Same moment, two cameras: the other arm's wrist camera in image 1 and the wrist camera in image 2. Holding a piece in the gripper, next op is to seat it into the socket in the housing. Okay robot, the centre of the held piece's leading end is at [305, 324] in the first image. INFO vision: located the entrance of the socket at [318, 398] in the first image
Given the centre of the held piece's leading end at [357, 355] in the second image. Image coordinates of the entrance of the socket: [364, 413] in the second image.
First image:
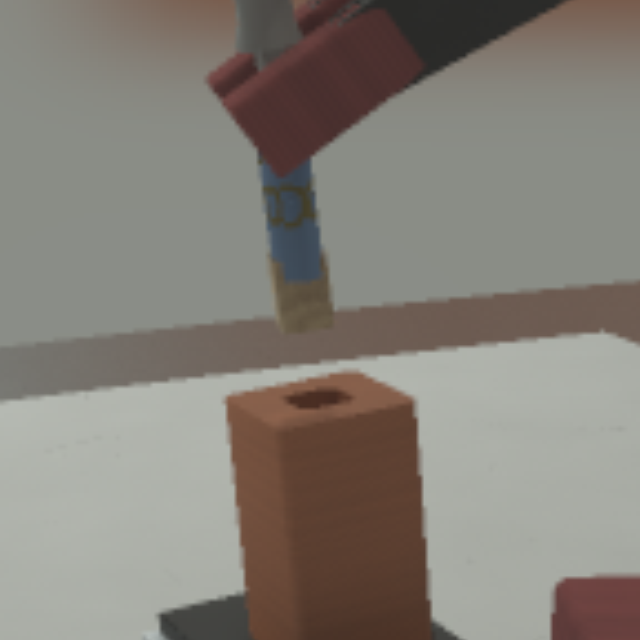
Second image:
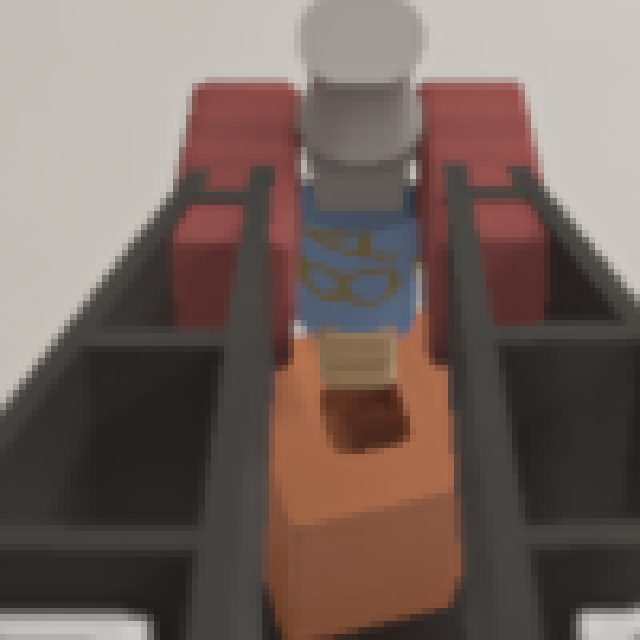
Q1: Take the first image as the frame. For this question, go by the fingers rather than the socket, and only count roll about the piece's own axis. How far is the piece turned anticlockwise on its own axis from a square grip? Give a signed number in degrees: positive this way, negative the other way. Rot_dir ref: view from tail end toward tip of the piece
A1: 0

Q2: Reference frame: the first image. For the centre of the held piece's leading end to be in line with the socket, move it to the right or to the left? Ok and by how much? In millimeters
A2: 0.9 mm right

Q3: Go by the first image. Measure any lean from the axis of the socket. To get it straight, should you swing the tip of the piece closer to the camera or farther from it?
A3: closer

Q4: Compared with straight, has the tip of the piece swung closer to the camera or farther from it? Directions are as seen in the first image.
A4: farther

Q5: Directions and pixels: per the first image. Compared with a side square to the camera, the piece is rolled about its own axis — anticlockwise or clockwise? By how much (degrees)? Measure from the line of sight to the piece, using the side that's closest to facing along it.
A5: Unclear from this view: probably between 5° clockwise and 33° anticlockwise. A closer look or another angle would help.

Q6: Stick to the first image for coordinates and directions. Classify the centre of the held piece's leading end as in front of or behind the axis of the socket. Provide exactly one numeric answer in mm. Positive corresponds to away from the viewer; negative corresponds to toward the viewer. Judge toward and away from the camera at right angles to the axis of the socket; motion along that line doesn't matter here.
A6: -1.6
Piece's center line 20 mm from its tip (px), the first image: [289, 197]
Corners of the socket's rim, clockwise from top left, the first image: [278, 397], [333, 386], [359, 399], [302, 411]
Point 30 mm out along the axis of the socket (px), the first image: [300, 207]
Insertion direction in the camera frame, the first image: [0.11, 0.93, 0.35]
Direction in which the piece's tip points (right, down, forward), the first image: [0.14, 0.91, 0.39]
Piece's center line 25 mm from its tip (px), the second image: [358, 227]
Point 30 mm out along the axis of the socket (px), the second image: [380, 283]
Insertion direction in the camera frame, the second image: [-0.06, 0.59, 0.80]
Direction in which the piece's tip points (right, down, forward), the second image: [-0.02, 0.62, 0.78]
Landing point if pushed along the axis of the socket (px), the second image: [351, 404]
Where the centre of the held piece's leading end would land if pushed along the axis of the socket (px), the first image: [312, 401]

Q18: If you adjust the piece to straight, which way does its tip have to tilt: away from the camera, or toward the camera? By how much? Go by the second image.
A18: Away from the camera, 2 degrees

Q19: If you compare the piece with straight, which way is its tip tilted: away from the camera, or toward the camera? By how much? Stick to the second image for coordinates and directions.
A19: Toward the camera, 2 degrees
